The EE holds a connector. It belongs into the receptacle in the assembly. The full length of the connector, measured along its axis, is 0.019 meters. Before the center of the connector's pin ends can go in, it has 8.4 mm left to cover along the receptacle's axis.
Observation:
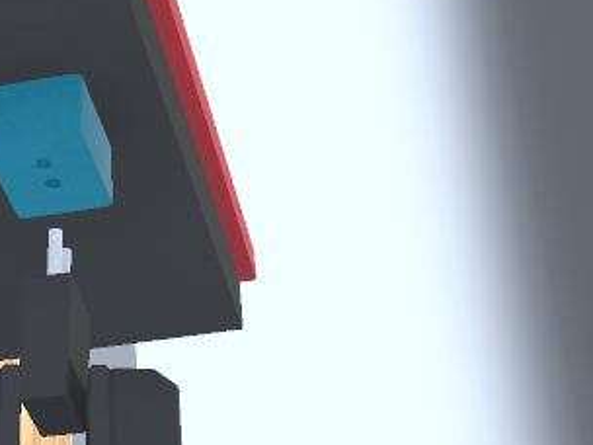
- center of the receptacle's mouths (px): (48,175)
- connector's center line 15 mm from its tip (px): (54,378)
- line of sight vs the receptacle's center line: 54°
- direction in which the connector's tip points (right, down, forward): [0.00, -0.74, 0.68]
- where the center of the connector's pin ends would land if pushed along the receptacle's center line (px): (61,173)
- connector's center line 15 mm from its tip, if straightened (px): (56,379)
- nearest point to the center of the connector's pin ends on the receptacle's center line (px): (46,243)

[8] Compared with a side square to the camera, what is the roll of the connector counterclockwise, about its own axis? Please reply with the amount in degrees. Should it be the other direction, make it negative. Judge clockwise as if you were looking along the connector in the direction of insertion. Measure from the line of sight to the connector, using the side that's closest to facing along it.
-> 15

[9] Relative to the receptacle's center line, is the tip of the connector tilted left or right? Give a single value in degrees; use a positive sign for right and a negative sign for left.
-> 1

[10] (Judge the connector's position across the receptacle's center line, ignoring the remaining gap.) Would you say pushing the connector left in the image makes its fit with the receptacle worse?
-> No

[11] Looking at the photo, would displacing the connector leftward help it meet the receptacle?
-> Yes

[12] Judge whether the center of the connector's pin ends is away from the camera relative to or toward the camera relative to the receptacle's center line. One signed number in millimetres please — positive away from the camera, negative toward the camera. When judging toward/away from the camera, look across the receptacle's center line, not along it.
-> -0.4
